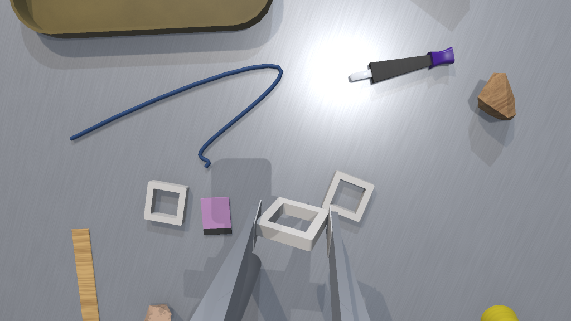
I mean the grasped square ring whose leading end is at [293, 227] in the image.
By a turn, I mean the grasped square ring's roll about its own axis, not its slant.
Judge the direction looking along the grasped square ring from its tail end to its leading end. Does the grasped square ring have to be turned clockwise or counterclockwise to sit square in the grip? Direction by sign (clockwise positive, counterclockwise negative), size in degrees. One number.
-18.4
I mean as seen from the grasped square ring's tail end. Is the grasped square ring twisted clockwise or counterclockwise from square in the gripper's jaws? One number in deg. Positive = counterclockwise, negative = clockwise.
-18.4
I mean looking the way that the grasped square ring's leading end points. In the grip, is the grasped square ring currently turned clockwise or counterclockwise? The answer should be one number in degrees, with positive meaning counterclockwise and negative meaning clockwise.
-18.4
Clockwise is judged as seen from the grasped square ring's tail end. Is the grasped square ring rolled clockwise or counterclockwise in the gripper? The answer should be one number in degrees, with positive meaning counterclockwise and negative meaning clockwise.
-18.4
